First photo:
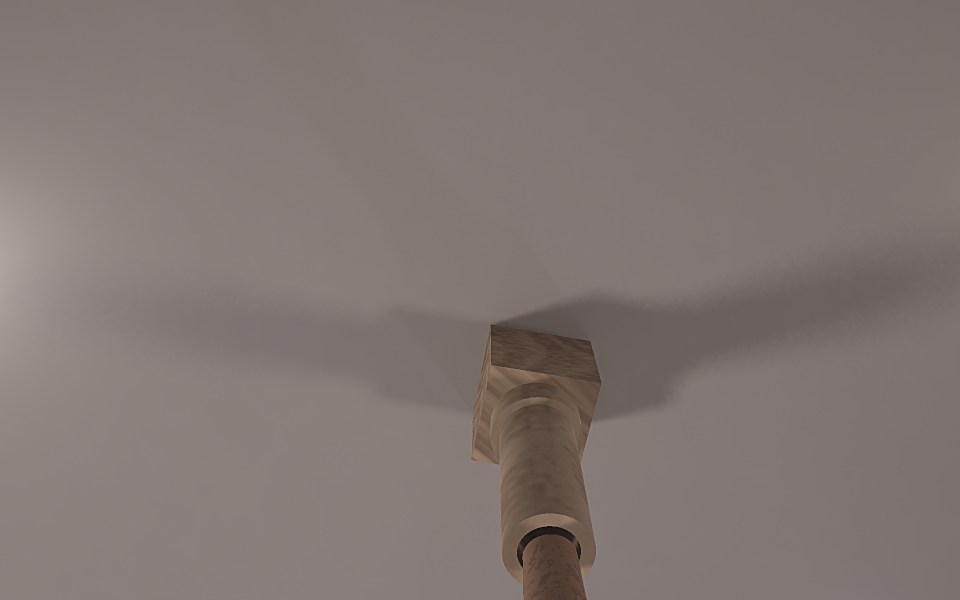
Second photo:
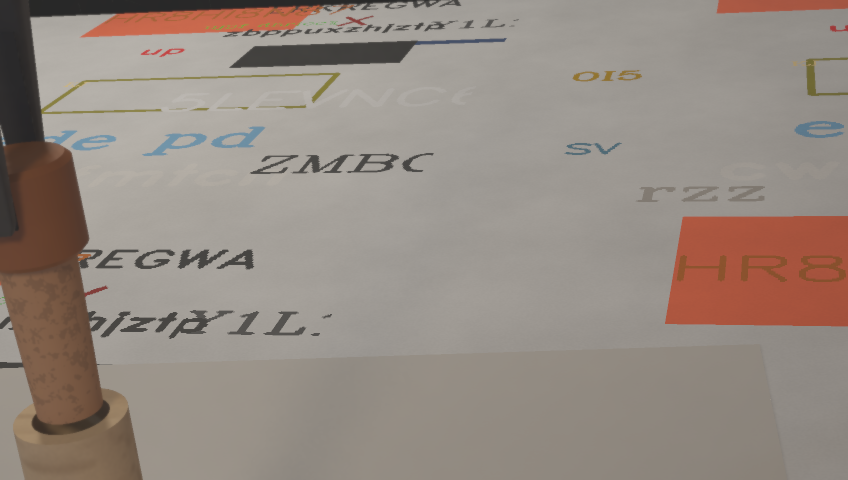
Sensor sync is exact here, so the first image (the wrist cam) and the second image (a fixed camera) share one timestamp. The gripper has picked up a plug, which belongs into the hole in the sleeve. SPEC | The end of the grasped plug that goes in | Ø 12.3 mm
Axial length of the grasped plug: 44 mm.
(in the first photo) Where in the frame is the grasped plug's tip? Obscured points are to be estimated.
(549, 556)
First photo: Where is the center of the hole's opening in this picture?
(548, 552)
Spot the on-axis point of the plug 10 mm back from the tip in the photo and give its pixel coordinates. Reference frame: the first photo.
(553, 591)
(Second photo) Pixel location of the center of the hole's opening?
(70, 415)
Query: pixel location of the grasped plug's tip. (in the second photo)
(70, 407)
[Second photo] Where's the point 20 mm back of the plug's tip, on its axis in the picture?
(45, 298)
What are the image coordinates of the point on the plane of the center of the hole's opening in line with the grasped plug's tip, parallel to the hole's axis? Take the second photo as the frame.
(71, 415)
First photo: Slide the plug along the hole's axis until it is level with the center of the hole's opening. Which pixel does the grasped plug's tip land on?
(549, 551)
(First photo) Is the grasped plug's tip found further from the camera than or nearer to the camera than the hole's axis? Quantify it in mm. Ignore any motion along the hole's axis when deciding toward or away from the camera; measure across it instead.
0 mm
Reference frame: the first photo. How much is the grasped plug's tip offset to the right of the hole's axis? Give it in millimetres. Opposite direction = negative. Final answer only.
0
